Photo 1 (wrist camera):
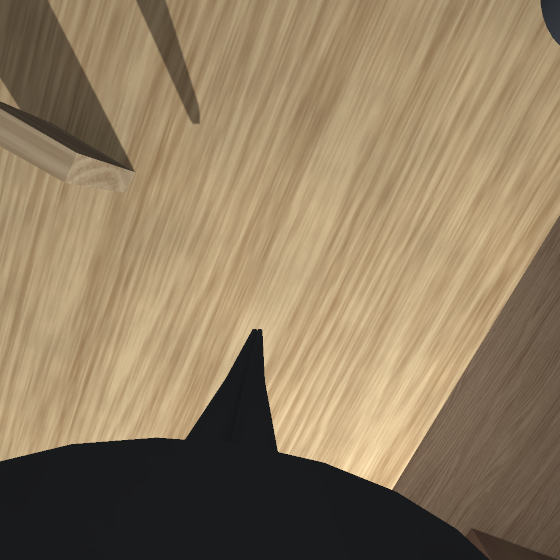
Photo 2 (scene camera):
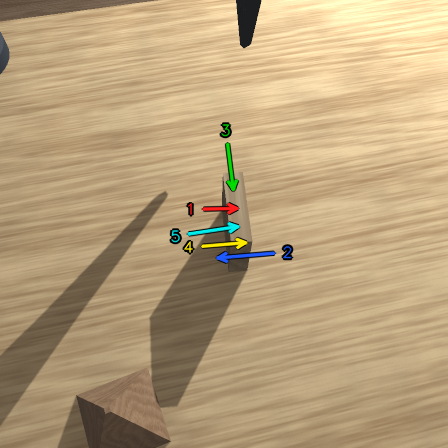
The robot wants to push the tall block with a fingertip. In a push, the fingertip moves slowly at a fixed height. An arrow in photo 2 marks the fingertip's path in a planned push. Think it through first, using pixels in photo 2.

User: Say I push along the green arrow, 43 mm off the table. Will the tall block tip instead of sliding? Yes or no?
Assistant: Center of mass: (235, 223)
Path: (227, 144) to (233, 189)
The push is 43 mm up, and the edge of the base is 31 mm past the center of mass.
Tipping takes table friction over about 0.7, and most tables have less.
Answer: No
